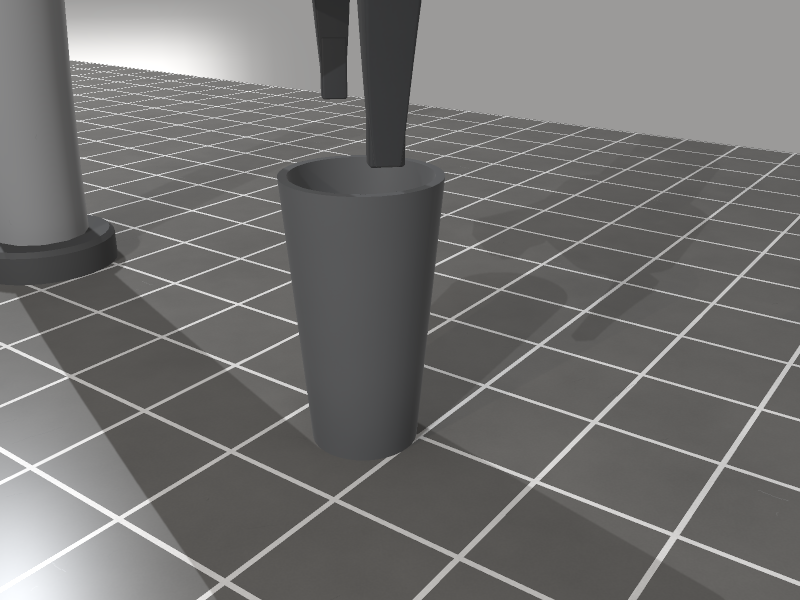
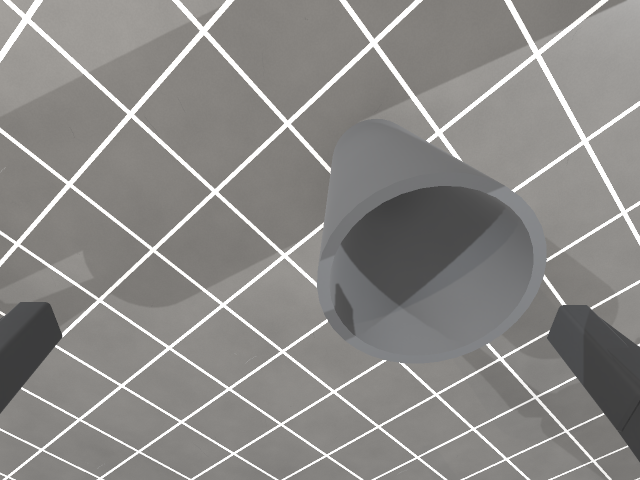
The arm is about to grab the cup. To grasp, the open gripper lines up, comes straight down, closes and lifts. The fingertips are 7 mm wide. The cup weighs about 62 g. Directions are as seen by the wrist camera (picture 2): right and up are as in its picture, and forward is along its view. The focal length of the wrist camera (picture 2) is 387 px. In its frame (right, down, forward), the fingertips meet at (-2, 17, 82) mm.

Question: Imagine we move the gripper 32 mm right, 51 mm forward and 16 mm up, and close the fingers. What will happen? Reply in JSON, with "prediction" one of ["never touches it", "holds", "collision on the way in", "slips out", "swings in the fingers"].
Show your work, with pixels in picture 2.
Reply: Open fingertips: (253, 241) and (555, 243)
Their height above the table: 86 mm
Way in: clear.
The fingers overlap it by 27 mm from their tips.
Width at the pads: 61 mm
Once gripped, the pads press on it head-on.
Weight: about 62 g
Center of mass: (392, 201), 3 mm horizontally from the middle of where it's gripped
The pads can hold that.
Answer: {"prediction": "holds"}

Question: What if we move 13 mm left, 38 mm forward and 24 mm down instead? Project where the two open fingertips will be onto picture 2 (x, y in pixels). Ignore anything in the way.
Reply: (100, 372) and (437, 372)

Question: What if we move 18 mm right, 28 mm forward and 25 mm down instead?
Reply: (188, 389) and (555, 389)

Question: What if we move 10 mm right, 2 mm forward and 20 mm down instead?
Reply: (109, 410) and (589, 409)

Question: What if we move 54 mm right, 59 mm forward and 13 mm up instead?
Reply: (318, 249) and (601, 252)

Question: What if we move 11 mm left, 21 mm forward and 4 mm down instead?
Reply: (70, 317) and (463, 319)

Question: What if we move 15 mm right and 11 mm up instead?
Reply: (129, 267) and (621, 270)
